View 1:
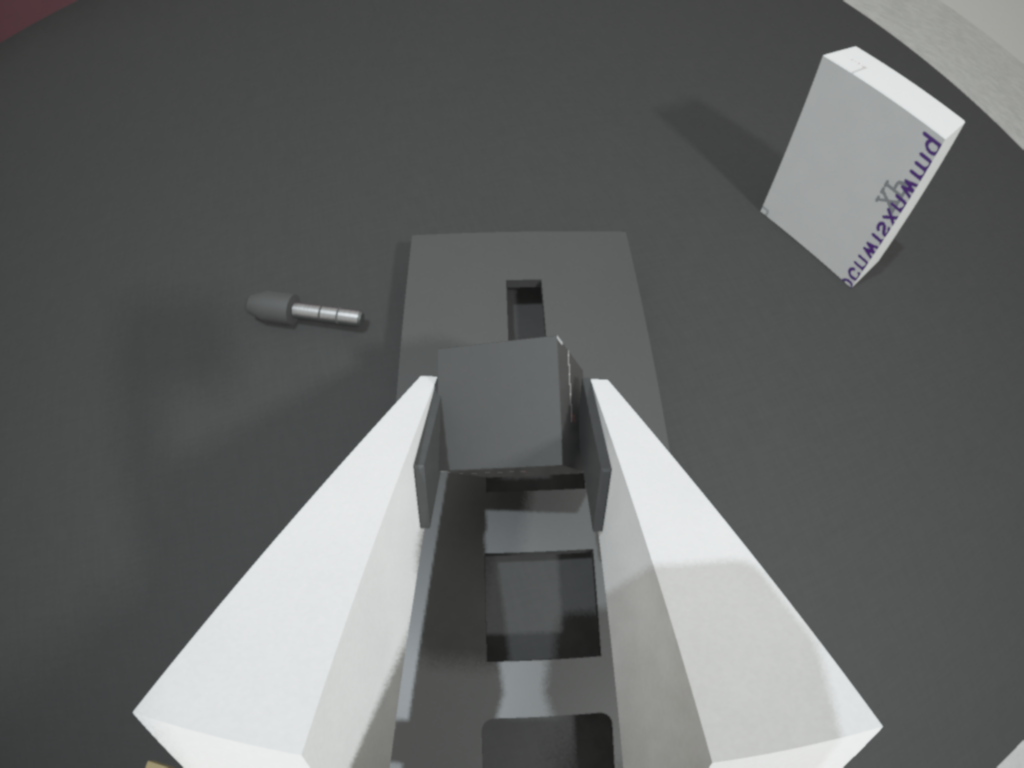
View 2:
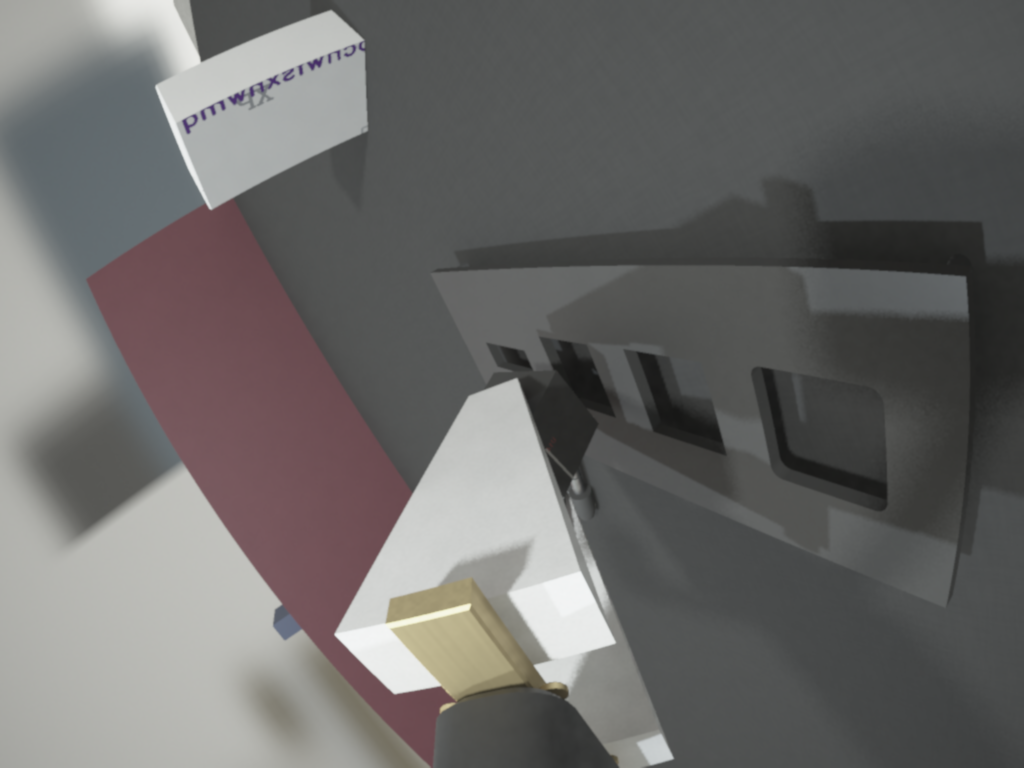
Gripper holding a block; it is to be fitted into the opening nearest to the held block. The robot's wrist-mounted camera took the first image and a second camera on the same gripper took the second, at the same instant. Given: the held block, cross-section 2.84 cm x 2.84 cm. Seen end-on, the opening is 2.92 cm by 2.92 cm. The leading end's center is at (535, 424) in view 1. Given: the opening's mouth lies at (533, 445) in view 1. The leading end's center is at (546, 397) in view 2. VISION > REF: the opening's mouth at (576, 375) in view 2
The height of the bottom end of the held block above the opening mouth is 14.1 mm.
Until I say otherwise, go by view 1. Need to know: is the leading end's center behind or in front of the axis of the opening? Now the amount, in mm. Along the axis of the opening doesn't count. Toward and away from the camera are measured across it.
Behind, 0.1 mm
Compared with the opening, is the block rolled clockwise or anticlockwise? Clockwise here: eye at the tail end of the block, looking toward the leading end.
Clockwise
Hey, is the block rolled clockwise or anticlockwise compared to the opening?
Clockwise
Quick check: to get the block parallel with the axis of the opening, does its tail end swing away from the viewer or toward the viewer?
Away
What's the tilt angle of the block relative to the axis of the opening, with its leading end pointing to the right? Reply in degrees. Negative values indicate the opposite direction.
15
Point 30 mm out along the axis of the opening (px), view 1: (538, 397)
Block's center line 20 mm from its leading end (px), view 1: (515, 414)
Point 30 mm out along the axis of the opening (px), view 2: (510, 423)
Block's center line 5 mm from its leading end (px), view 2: (540, 409)
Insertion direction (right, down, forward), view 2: [0.77, -0.53, 0.34]
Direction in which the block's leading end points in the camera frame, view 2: [0.44, -0.78, 0.44]
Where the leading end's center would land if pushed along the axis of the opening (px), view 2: (576, 375)
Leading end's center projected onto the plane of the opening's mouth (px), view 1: (533, 444)
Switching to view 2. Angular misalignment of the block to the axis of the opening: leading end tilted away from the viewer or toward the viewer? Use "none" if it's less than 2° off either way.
Away
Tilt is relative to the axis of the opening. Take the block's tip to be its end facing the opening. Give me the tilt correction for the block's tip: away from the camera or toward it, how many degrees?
Toward the camera, 7°
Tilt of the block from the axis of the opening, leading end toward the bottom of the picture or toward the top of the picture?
Up
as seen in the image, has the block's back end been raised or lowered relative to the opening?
it's been lowered.
